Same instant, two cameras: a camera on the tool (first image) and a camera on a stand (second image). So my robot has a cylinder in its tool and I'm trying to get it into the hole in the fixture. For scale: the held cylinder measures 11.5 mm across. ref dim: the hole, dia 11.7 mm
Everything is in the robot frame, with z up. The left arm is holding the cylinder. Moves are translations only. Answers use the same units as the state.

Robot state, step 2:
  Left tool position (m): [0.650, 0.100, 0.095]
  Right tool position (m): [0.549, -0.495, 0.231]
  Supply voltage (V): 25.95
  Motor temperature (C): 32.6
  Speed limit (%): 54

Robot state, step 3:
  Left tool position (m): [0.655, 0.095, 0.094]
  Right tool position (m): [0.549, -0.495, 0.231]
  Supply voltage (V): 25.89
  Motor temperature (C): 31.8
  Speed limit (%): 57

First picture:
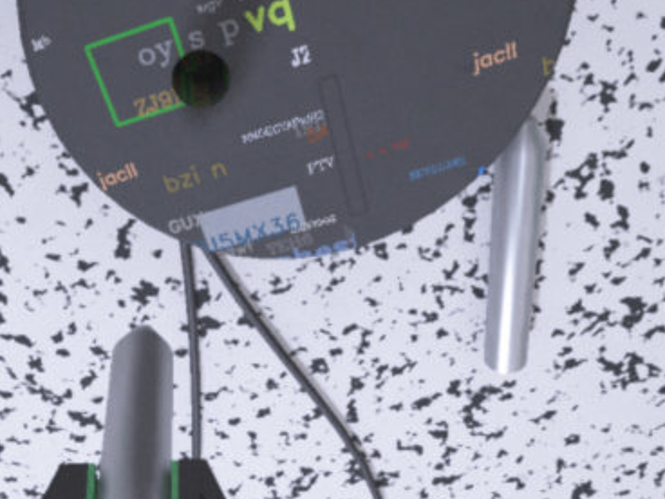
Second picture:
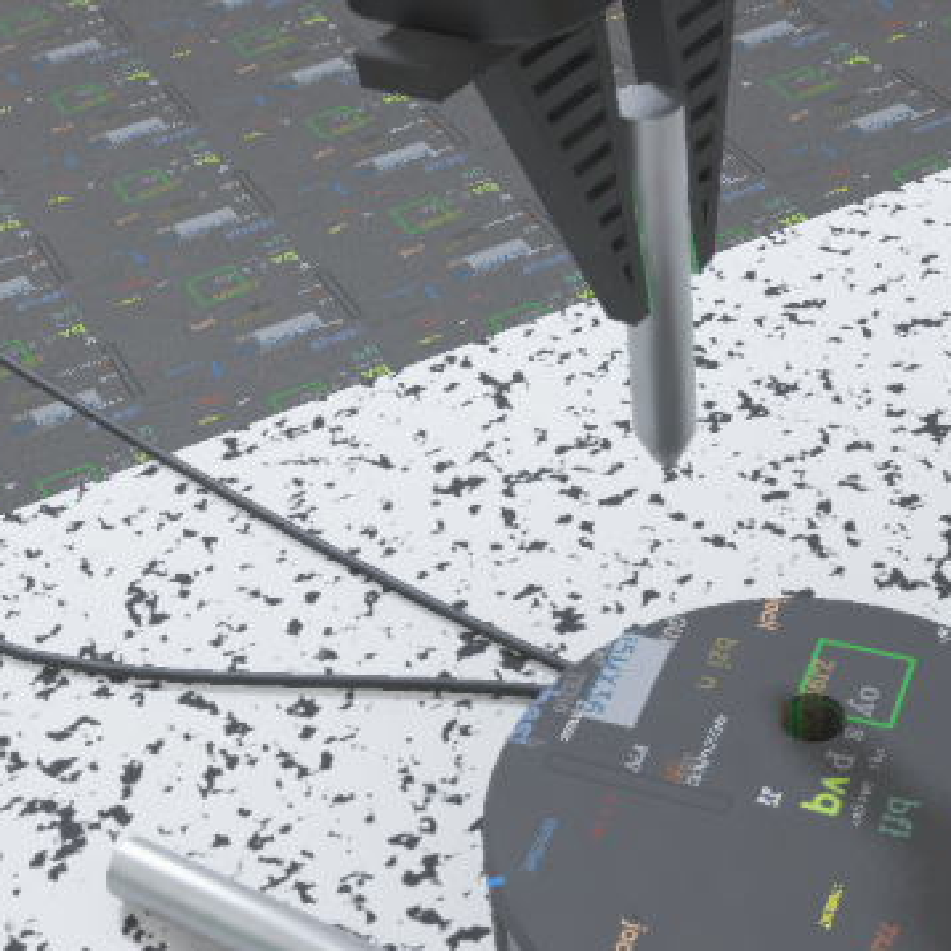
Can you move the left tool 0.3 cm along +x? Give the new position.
[0.658, 0.095, 0.094]
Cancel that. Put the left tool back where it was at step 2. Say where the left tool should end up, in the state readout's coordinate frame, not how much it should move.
[0.650, 0.100, 0.095]
